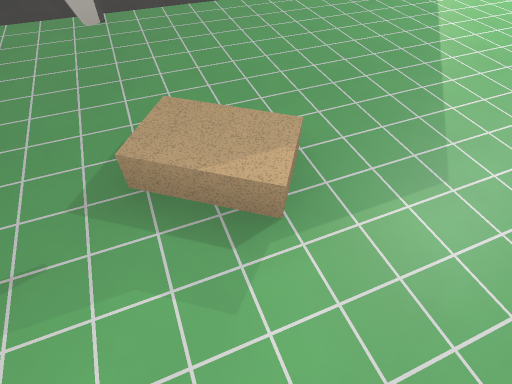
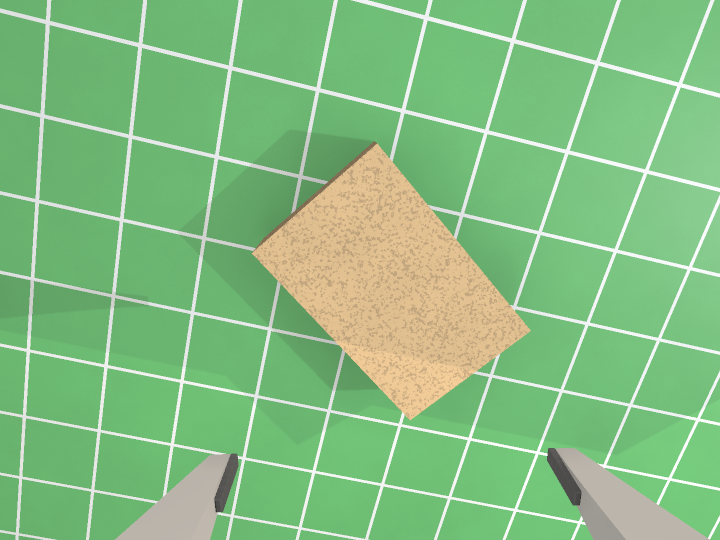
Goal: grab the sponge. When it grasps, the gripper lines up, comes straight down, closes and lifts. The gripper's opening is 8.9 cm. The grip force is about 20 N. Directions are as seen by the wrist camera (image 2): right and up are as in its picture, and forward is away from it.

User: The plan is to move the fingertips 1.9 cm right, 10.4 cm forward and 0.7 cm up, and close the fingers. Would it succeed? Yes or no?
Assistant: No

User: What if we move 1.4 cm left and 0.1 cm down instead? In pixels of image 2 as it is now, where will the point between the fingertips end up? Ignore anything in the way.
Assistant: [342, 458]

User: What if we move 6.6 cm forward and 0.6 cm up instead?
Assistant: [382, 384]

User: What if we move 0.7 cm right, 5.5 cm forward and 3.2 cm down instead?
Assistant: [402, 484]

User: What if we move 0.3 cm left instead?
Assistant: [382, 456]

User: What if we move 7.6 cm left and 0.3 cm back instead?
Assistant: [125, 460]

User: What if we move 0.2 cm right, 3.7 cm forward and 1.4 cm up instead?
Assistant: [392, 379]

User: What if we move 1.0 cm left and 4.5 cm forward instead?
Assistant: [357, 412]

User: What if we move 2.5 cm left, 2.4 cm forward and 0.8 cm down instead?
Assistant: [313, 453]
